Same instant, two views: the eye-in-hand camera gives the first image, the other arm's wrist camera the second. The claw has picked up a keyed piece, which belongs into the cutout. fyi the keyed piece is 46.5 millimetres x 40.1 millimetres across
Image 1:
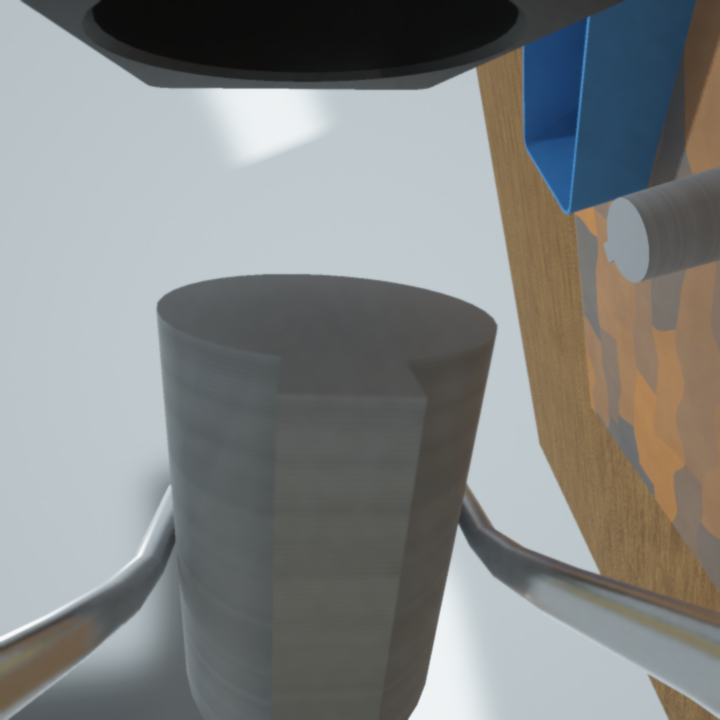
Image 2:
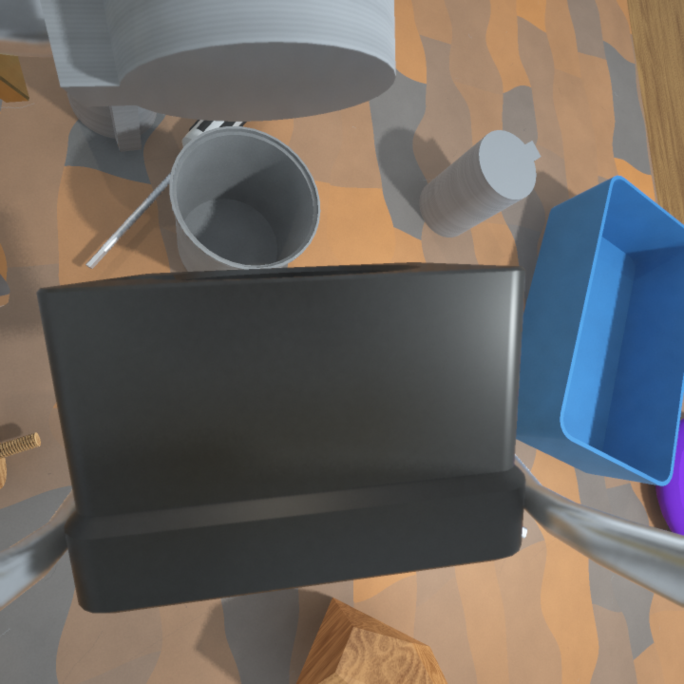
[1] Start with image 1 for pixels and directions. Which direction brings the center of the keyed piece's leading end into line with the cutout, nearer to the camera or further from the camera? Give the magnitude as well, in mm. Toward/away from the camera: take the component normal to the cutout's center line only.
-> 2.5 mm further
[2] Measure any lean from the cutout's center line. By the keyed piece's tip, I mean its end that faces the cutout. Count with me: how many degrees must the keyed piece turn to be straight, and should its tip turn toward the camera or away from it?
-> 3 degrees, toward the camera.
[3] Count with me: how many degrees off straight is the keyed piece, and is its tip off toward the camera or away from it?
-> 3 degrees, away from the camera.
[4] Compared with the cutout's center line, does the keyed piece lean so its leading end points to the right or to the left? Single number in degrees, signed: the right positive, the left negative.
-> 5
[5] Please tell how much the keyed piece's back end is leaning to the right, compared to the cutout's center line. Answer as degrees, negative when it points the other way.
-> -5
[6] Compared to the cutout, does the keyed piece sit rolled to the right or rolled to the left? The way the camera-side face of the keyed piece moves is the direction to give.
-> left
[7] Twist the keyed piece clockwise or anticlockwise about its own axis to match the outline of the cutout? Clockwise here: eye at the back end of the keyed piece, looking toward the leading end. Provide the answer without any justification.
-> clockwise
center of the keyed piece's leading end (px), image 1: (330, 303)
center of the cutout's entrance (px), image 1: (312, 48)
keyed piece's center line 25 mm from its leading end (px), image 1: (320, 472)
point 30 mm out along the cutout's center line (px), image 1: (322, 320)
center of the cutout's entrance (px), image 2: (290, 270)
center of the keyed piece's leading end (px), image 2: (262, 93)
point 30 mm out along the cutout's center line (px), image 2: (279, 68)
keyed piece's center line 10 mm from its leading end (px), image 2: (254, 15)
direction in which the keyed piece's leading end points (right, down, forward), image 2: [0.07, 0.95, 0.30]
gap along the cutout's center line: 26.9 mm
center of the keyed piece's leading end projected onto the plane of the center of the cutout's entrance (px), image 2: (274, 271)
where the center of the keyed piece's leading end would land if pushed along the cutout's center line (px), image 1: (322, 42)
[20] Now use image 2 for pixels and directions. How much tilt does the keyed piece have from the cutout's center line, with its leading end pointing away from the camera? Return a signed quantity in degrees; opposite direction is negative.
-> 6
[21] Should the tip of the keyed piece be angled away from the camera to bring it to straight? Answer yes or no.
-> no
